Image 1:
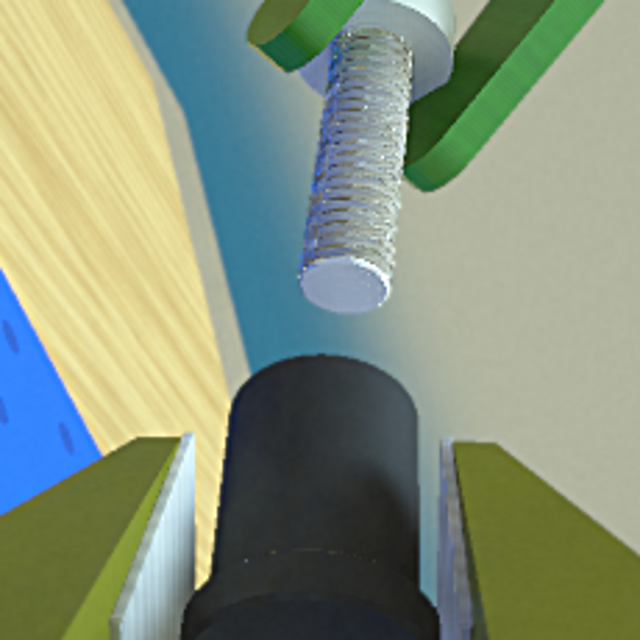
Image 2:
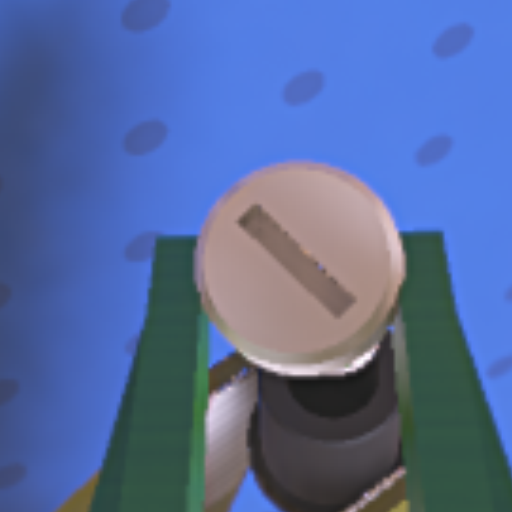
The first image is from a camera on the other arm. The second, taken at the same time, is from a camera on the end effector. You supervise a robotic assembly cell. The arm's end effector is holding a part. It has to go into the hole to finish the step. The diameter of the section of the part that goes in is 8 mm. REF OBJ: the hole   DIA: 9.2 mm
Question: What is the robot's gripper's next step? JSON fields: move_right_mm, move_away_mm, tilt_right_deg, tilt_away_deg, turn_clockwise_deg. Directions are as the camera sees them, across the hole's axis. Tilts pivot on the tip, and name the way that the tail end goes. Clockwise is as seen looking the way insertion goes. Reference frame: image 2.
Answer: {"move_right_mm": -0.3, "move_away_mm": 1.3, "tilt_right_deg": 6, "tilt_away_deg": 13, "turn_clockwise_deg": 0}
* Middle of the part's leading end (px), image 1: [343, 288]
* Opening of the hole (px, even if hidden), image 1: [324, 419]
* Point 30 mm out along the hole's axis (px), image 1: [336, 186]
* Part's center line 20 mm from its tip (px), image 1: [365, 112]
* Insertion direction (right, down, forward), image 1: [-0.01, 0.64, -0.77]
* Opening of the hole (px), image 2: [332, 373]
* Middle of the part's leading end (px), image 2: [337, 330]
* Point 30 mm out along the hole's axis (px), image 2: [338, 248]
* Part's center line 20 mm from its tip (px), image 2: [314, 291]
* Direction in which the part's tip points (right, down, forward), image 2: [0.14, 0.25, 0.96]
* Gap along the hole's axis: 14.8 mm
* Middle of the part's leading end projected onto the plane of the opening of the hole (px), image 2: [335, 385]
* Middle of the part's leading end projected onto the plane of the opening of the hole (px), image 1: [338, 413]
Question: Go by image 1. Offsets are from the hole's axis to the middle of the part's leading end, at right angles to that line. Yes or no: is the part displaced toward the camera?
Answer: Yes
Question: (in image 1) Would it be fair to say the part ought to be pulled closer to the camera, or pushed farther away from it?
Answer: pushed
